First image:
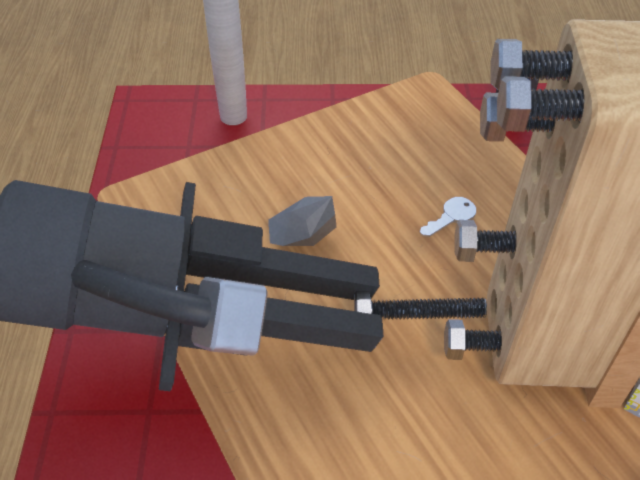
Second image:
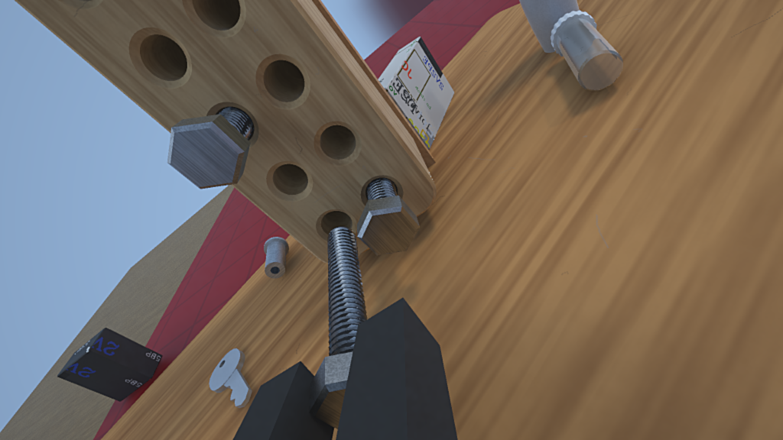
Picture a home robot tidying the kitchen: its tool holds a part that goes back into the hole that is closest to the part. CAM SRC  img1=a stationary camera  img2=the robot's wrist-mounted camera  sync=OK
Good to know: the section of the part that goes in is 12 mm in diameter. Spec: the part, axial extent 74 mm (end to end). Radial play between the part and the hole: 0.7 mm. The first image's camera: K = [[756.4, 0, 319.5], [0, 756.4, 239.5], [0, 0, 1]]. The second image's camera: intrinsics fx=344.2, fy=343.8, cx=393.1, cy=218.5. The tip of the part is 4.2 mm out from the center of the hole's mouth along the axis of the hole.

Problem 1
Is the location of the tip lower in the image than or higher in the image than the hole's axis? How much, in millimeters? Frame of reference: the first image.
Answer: Lower, 2.0 mm
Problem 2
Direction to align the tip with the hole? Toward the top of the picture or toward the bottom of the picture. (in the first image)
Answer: Up
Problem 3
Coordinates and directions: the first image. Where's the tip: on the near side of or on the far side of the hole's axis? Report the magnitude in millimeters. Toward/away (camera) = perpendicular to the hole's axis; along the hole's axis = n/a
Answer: Far side, 2.8 mm
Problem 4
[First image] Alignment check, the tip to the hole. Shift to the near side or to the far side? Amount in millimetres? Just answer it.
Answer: Near side, 2.8 mm
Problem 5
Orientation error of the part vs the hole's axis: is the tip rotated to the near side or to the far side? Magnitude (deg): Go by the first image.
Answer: Far side, 1 degree
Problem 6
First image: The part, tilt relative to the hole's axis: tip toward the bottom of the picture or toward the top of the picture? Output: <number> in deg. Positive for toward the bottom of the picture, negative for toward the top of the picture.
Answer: -3
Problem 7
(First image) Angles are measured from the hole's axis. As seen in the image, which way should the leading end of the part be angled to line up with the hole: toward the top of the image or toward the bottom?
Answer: bottom
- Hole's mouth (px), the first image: x=493, y=304
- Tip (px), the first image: x=485, y=307
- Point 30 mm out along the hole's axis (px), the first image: x=439, y=302
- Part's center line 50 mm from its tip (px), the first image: x=396, y=309
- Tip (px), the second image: x=341, y=237
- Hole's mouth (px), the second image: x=336, y=226
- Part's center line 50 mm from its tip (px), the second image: x=348, y=330
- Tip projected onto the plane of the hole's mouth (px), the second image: x=341, y=231
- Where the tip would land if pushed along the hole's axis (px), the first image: x=492, y=308
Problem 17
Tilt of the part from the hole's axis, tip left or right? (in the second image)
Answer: Left
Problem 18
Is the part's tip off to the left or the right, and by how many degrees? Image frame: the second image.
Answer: The left, 3°
